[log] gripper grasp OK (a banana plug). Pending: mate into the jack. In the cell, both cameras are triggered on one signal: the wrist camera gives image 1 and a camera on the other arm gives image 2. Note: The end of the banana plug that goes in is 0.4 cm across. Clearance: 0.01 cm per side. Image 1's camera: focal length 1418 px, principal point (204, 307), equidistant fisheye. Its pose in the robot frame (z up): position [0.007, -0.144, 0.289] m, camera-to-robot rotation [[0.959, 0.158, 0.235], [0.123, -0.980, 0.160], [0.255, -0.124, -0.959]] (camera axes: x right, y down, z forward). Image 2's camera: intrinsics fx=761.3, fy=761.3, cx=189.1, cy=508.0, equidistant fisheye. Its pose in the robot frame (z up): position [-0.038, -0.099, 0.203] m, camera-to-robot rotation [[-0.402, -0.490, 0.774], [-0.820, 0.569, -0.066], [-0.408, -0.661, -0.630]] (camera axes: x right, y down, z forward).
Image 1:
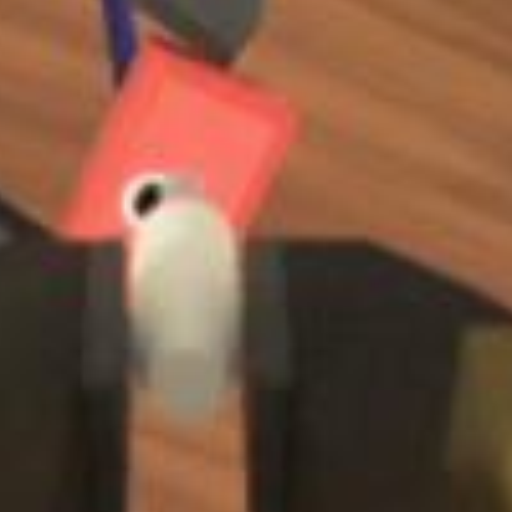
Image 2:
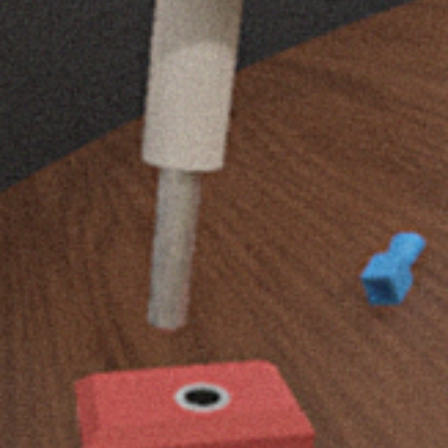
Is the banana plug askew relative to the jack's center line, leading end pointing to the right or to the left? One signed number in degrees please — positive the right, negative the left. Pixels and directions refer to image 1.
4
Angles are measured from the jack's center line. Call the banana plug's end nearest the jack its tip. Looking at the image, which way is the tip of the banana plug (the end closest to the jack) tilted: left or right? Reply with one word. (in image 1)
right
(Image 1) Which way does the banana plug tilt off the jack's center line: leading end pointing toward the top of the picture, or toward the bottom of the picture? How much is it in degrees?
Up, 4 deg
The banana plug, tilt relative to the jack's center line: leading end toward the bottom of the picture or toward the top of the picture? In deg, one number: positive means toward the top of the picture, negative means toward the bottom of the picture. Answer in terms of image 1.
4
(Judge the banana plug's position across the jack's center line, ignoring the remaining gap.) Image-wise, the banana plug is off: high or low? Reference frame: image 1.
High
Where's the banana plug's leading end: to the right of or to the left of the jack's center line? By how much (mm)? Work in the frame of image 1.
Right, 2.2 mm
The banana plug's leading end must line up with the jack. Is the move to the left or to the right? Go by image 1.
Left
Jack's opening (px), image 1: (154, 203)
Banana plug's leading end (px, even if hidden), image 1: (183, 187)
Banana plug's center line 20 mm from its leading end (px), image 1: (184, 254)
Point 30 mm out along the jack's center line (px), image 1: (173, 283)
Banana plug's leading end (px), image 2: (166, 325)
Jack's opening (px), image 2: (202, 397)
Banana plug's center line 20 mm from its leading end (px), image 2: (184, 140)
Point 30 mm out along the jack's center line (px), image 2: (207, 129)
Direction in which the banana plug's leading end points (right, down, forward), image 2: [-0.10, 0.77, 0.63]
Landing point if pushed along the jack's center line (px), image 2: (166, 398)
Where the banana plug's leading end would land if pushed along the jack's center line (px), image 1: (176, 169)
